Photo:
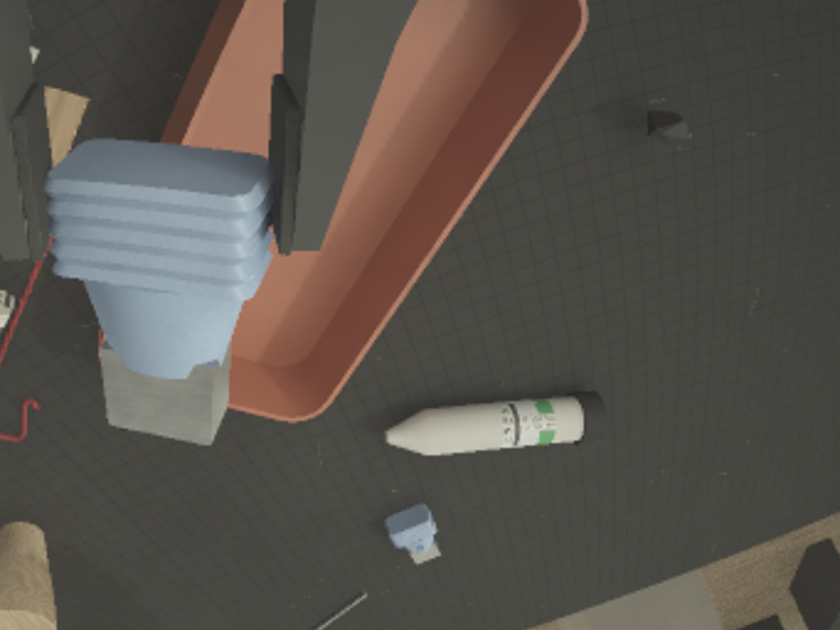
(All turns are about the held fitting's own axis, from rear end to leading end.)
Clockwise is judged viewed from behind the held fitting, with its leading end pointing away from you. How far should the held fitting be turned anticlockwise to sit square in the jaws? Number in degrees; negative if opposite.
19
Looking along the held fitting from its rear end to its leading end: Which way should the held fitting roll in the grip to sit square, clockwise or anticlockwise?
Anticlockwise
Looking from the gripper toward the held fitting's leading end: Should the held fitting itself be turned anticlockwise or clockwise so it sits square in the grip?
Anticlockwise
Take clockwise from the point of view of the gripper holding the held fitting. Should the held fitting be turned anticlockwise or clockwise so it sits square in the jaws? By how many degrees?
19° anticlockwise
